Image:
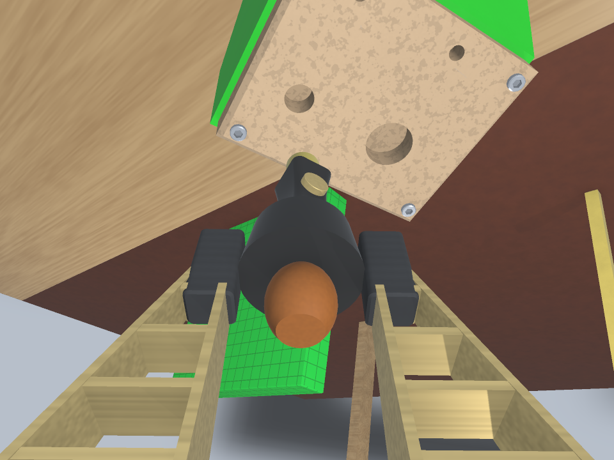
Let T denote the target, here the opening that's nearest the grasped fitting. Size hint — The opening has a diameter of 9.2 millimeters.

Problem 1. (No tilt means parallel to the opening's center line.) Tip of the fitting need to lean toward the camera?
Yes
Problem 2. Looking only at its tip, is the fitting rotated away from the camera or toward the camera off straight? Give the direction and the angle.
Away from the camera, 4°
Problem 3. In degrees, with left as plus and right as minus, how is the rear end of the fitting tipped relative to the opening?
+3°
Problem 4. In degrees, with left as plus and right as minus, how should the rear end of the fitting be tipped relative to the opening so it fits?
-3°
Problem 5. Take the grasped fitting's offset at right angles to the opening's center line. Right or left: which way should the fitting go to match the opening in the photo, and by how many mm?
Right, 1 mm
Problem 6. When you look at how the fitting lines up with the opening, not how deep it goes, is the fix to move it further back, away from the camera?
No
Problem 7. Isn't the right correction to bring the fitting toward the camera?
Yes
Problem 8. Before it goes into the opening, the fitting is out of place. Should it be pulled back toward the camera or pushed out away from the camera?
Pulled back
